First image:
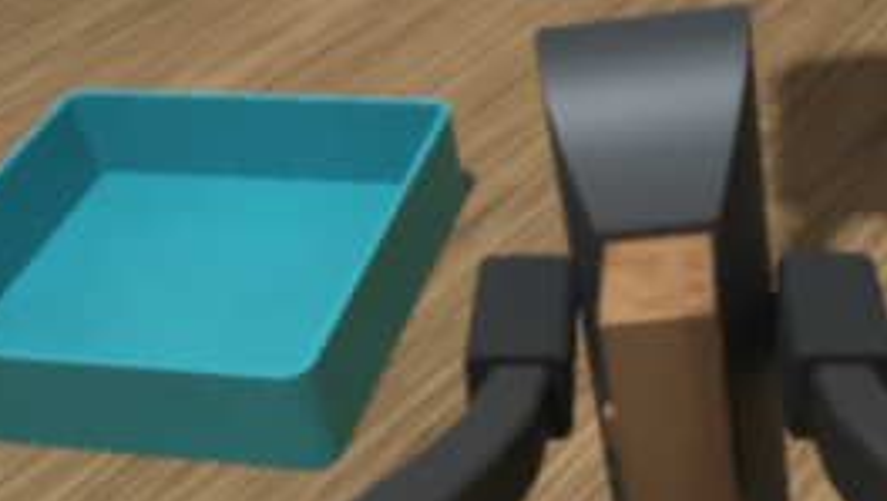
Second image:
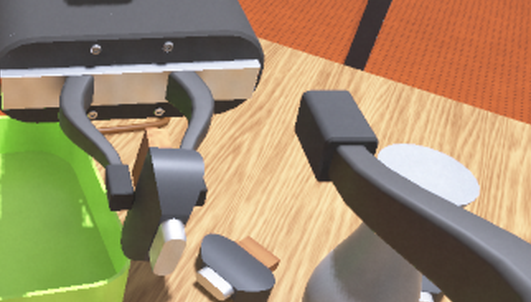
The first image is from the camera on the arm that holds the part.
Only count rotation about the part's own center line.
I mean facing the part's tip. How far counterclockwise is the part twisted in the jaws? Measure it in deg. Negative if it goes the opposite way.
-7.2
